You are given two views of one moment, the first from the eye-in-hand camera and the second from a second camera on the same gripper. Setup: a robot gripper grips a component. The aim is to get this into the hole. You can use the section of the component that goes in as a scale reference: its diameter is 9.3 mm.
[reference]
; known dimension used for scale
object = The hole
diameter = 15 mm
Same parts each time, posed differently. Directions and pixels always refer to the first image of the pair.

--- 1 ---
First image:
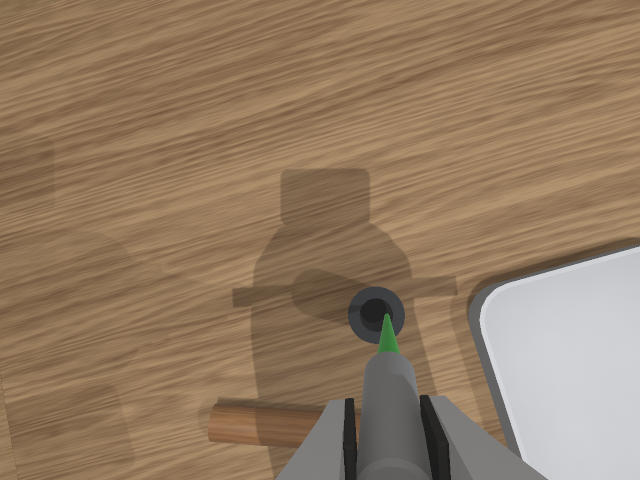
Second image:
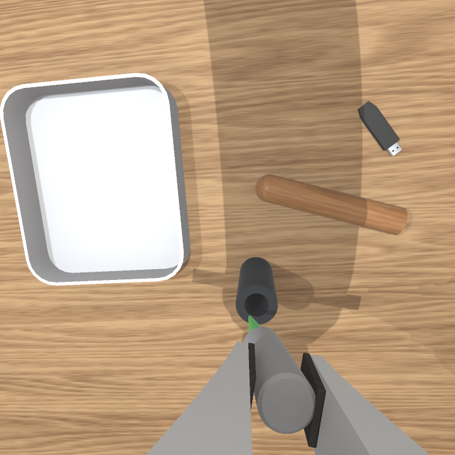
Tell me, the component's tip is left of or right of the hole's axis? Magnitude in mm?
right, 3.8 mm
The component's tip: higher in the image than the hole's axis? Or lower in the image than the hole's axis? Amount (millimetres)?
higher, 0.7 mm
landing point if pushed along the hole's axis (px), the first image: (384, 313)
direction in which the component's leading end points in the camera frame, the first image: [0.13, -0.14, 0.98]
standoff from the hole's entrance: 17.2 mm

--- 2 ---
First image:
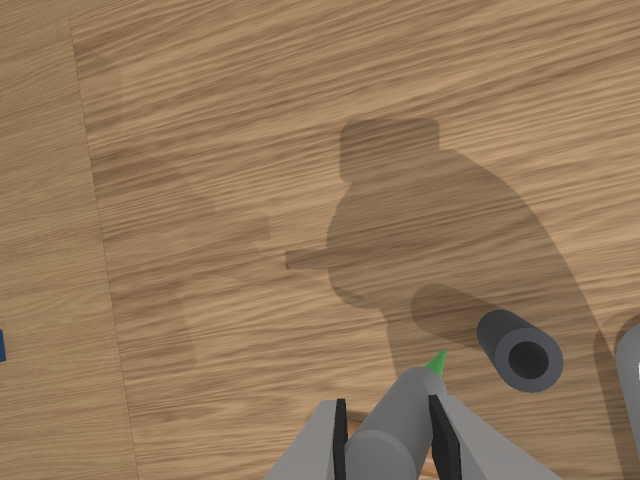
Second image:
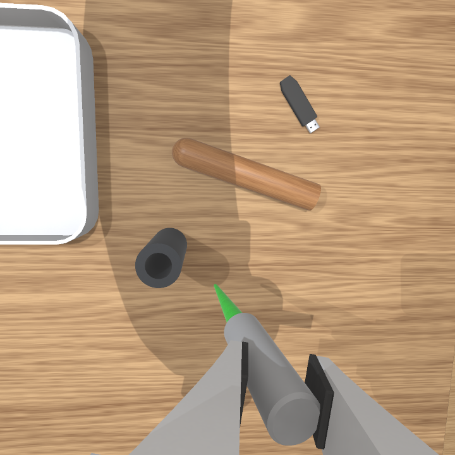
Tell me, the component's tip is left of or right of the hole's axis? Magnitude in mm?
left, 33.0 mm
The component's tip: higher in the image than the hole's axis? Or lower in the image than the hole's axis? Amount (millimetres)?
higher, 3.1 mm
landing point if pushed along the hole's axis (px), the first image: (443, 348)
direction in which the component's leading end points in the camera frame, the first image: [0.37, 0.03, 0.93]
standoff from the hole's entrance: 6.2 mm
